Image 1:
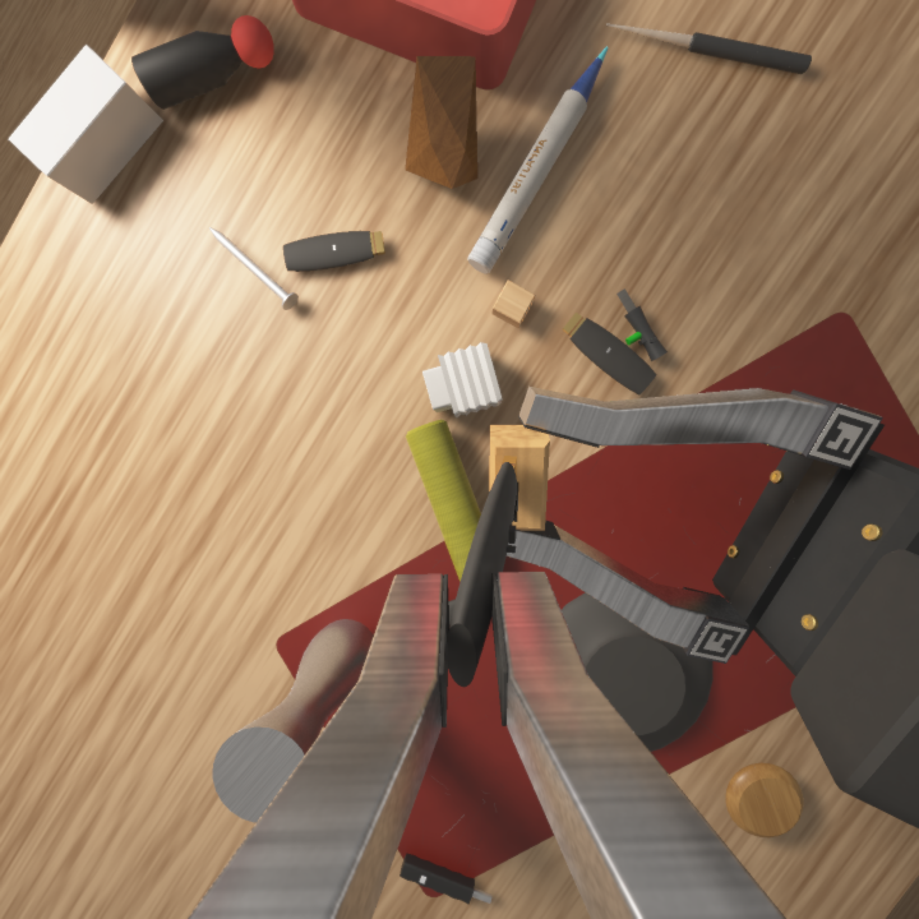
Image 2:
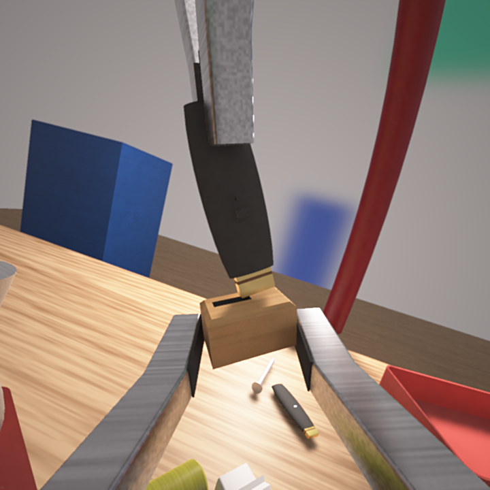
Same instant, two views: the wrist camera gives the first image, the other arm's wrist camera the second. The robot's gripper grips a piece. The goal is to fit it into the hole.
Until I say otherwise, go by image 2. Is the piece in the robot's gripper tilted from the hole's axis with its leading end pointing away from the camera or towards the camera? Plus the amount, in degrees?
Towards, 7.1 deg
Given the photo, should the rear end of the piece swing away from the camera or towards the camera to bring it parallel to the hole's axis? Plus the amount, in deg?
Towards, 7.1 deg
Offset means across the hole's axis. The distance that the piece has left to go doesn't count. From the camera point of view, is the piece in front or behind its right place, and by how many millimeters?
Behind, 3.1 mm
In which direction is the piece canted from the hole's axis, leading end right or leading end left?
Right
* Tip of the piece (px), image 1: (510, 474)
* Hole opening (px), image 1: (511, 502)
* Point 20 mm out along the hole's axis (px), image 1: (514, 536)
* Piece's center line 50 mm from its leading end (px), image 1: (475, 603)
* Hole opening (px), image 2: (231, 300)
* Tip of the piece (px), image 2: (257, 291)
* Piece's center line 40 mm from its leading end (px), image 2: (228, 176)
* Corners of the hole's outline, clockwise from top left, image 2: (211, 302), (248, 294), (252, 299), (214, 307)
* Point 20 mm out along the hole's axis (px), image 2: (226, 243)
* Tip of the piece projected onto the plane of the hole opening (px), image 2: (257, 294)
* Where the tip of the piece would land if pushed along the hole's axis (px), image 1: (510, 472)
